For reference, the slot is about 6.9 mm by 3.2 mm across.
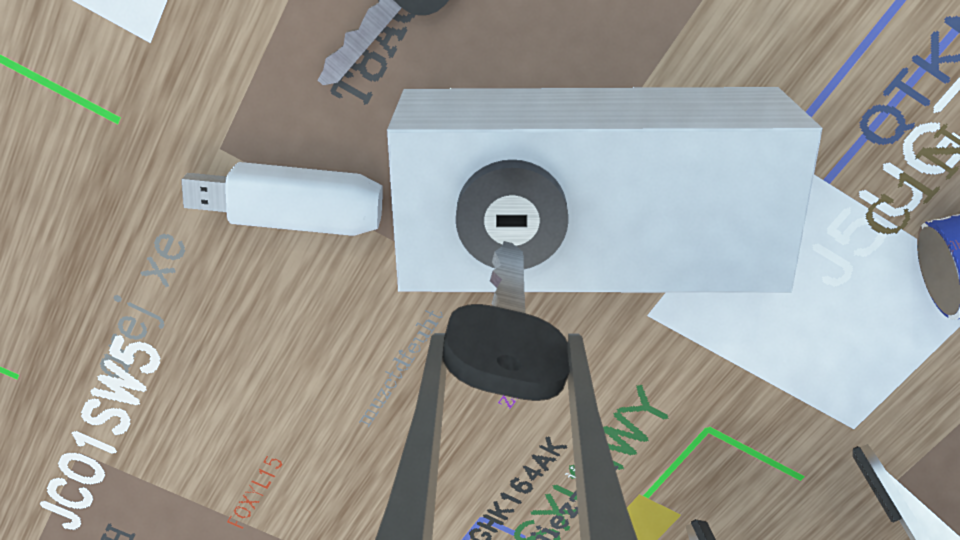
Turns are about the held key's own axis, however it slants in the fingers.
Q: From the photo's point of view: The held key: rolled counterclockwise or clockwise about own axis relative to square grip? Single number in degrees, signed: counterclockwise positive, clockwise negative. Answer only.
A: -15
